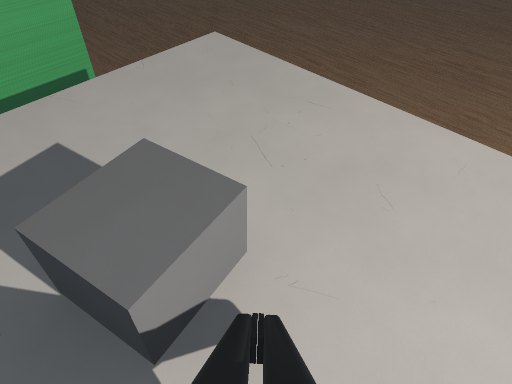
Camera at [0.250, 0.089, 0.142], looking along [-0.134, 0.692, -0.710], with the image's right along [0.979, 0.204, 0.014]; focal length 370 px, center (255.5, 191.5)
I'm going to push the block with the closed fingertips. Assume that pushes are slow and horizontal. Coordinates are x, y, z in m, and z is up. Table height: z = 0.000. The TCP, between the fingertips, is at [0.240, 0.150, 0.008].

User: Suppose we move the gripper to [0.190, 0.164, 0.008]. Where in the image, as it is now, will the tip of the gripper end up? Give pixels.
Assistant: [146, 269]

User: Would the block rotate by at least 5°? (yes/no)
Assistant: yes
